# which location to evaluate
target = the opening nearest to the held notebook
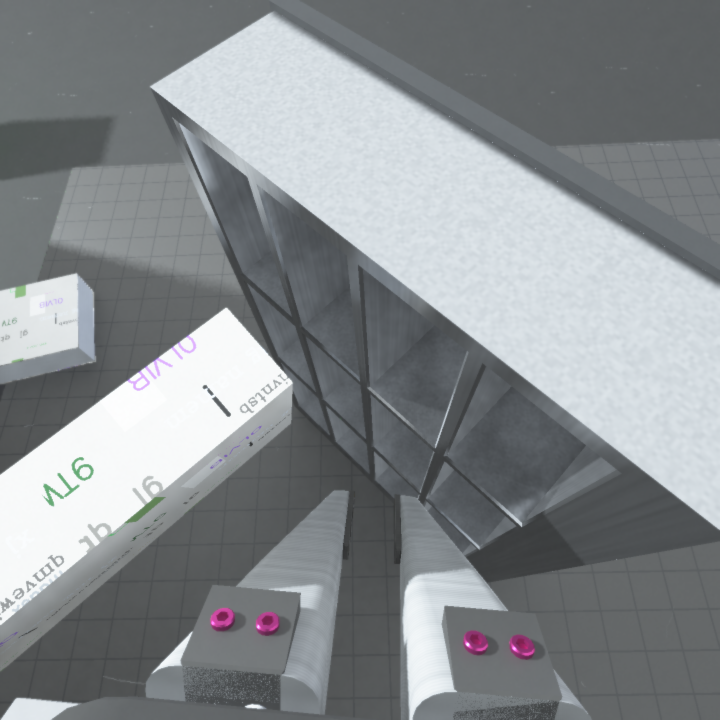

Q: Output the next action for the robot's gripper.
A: Tilt the held notebook's back end 2° toward the bottom of the picture, pivoting on its tip. Twist it 14° counterclockwise, as seen from its back end. Move the held notebook 6.5 mm toward the top of the picture and 3.4 mm to the near side. Then push it straight in.
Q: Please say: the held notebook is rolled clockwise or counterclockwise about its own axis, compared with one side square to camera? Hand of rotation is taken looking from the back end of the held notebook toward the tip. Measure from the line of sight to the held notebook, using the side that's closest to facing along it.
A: counterclockwise
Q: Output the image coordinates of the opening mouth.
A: (317, 300)
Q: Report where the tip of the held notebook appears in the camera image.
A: (265, 376)
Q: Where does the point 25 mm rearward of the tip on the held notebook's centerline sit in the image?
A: (190, 437)
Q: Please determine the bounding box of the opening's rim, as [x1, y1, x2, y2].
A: [259, 187, 358, 379]
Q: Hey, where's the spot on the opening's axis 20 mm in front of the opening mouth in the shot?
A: (263, 346)
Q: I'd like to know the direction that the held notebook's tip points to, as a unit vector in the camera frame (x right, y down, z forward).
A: [0.73, -0.62, 0.28]
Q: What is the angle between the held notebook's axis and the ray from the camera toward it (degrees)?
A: 83
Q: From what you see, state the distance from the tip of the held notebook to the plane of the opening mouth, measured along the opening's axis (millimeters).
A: 24.6
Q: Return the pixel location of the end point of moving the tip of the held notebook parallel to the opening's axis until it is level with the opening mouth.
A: (329, 320)
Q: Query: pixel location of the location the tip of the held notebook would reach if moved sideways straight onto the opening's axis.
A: (250, 357)
